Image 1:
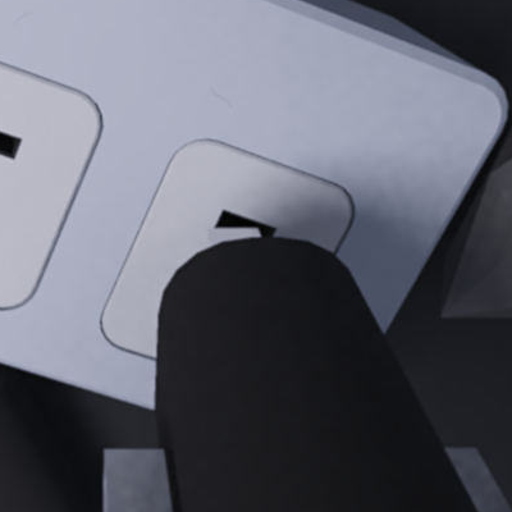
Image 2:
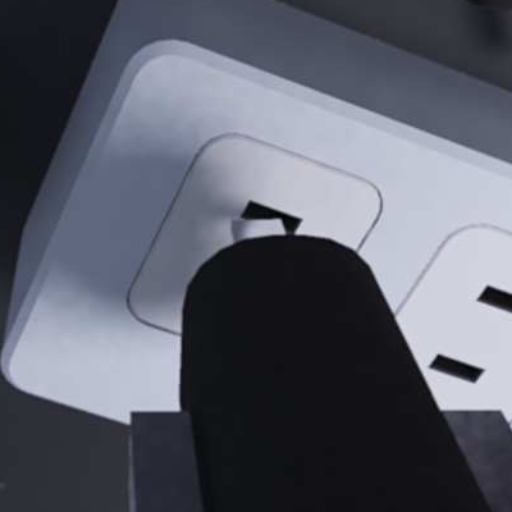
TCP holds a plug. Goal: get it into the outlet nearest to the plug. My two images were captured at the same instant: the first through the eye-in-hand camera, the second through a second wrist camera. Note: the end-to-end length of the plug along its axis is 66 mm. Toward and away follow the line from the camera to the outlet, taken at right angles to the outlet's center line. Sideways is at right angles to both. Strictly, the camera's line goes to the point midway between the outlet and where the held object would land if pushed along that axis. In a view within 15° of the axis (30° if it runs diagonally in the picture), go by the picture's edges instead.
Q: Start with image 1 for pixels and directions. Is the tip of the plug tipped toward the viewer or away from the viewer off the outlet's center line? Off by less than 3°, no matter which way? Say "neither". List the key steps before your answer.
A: If it were straight, the plug would be seen about 29° from end-on
It's seen about 31° from end-on
Its rear end leans 31 - 29 = 2° away from the viewer, so its tip points toward the viewer
Final answer: neither
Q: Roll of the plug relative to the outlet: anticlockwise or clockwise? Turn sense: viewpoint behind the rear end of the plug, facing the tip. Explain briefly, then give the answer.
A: Across its tip, its midline runs from (204,276) to (252,275)
Matched to the outlet, that would run from (206,268) to (250,283)
So it's rolled about 21° anticlockwise
Final answer: anticlockwise
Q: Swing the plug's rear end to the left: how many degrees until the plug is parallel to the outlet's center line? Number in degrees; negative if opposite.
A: -3
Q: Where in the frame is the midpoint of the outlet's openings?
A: (224,269)
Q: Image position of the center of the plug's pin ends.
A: (228,275)
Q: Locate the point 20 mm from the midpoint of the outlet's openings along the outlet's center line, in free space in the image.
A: (257,348)
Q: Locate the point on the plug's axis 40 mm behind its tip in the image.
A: (292,489)
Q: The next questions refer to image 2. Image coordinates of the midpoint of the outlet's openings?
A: (250,255)
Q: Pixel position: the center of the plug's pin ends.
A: (251,265)
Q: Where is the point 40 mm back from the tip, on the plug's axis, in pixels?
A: (314,486)
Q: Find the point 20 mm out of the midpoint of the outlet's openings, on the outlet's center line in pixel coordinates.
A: (269,352)
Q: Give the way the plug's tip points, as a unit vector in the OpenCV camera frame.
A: [0.01, -0.44, 0.90]
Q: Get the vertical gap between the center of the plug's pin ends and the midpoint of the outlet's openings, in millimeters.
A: 2.1 mm
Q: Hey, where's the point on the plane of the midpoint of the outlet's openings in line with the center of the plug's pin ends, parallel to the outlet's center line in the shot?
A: (250,256)
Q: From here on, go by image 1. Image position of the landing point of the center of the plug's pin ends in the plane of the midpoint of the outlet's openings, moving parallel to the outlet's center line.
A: (225,268)
